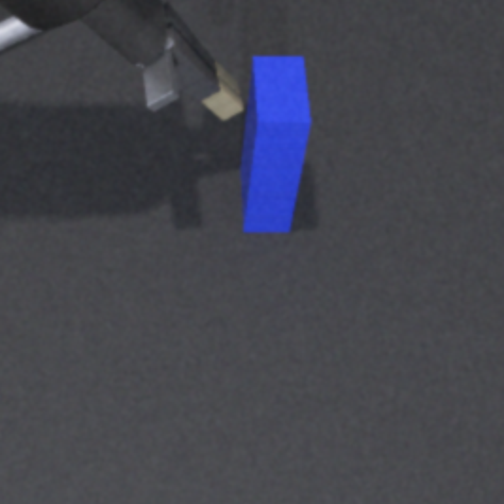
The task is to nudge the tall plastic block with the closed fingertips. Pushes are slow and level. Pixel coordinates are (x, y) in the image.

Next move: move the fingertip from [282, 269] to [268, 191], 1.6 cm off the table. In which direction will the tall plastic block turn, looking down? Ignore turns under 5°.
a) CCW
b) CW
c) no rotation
c
